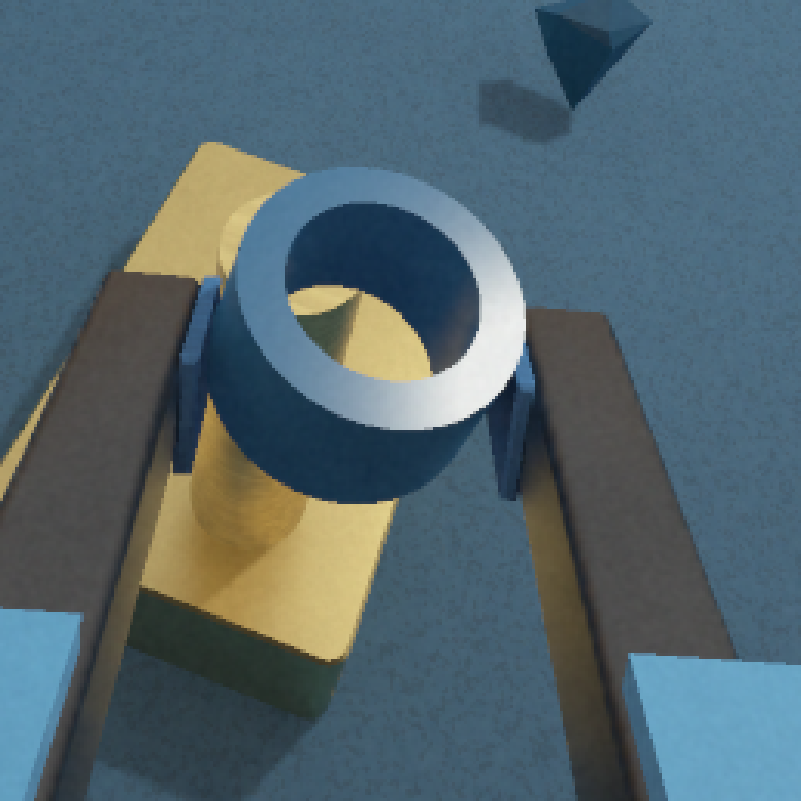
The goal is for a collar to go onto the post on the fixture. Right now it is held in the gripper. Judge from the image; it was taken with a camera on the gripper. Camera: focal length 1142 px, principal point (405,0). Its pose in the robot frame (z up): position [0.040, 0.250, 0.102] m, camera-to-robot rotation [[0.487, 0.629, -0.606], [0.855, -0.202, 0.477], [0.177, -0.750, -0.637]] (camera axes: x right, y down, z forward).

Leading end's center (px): (342,367)
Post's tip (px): (295,250)
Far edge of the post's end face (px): (309,193)
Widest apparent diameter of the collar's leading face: 279 px
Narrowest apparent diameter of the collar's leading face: 241 px
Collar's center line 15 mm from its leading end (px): (382,290)
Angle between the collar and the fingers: 64°

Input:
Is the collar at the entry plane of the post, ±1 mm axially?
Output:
No
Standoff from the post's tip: 8.2 mm
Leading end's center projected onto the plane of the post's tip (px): (331,407)

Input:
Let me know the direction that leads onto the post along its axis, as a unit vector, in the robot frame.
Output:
[0.00, 0.00, -1.00]

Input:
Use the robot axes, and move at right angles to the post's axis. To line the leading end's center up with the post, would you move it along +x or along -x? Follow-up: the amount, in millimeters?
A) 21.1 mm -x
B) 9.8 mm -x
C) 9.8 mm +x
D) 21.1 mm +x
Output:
A

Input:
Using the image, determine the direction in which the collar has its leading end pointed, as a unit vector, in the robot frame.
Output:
[-0.08, -0.10, -0.99]

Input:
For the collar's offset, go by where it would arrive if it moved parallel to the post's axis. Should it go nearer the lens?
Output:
No

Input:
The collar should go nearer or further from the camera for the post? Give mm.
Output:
Further, 20.2 mm.

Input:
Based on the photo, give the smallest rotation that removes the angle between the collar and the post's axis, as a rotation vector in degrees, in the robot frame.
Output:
[6, -5, 0]
